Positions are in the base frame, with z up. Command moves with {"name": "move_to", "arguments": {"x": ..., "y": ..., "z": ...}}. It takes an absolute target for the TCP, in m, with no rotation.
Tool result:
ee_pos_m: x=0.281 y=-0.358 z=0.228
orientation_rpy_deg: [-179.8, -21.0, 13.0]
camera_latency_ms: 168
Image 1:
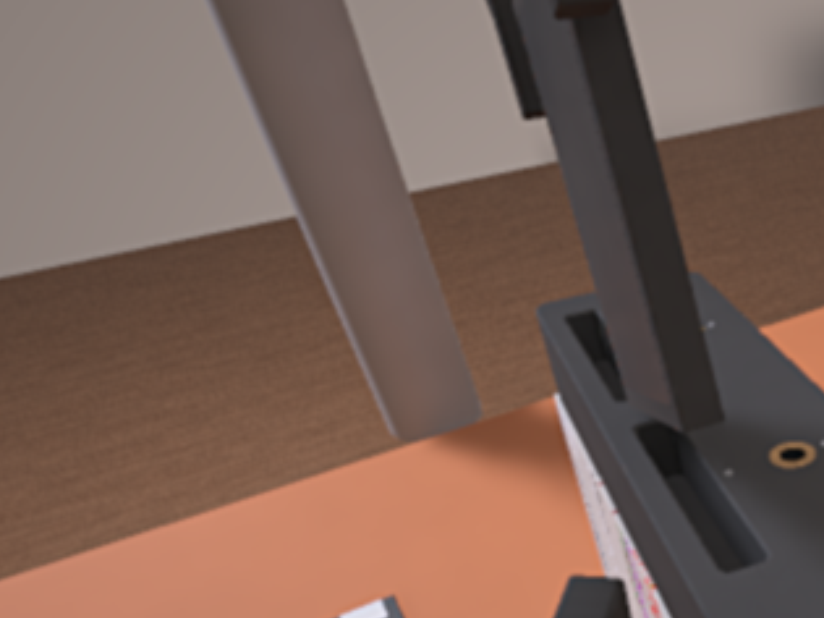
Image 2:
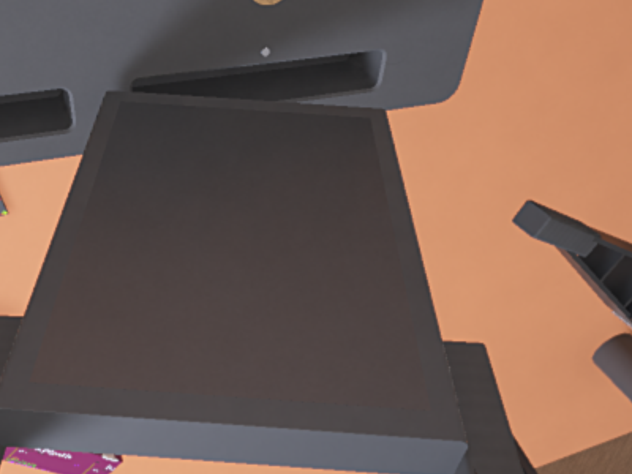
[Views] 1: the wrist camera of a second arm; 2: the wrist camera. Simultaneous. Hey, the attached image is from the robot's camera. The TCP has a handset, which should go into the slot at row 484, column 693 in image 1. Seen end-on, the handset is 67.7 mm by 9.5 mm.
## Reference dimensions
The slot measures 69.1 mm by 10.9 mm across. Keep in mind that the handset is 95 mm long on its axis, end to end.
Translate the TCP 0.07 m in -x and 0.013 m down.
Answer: {"name": "move_to", "arguments": {"x": 0.211, "y": -0.358, "z": 0.215}}
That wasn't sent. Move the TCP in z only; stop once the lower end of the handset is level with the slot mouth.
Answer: {"name": "move_to", "arguments": {"x": 0.281, "y": -0.358, "z": 0.213}}
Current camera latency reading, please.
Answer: 168 ms
